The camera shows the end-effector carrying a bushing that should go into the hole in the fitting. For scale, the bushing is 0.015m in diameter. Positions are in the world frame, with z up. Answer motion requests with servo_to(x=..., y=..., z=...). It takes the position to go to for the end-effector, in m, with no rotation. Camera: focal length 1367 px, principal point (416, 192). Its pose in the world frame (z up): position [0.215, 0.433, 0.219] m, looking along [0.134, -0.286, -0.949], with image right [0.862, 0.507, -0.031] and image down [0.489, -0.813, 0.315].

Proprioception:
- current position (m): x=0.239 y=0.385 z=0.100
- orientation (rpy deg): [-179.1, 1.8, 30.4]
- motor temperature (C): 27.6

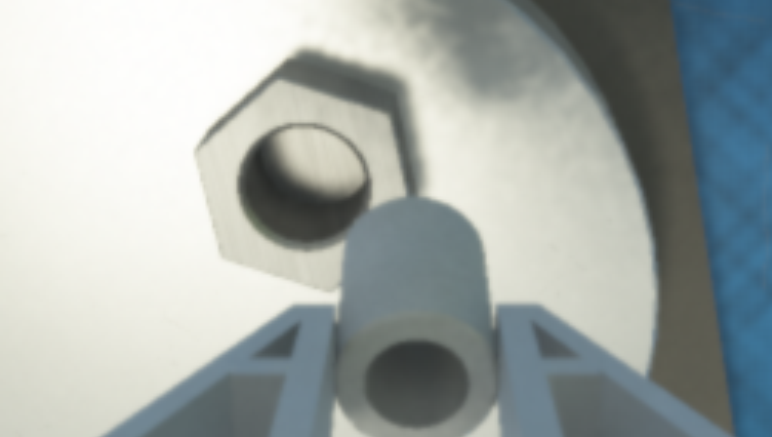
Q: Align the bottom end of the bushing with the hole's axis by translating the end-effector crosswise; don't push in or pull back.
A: servo_to(x=0.228, y=0.372, z=0.100)

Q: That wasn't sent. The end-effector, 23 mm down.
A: servo_to(x=0.239, y=0.385, z=0.077)

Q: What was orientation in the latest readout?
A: [-179.1, 1.8, 30.4]
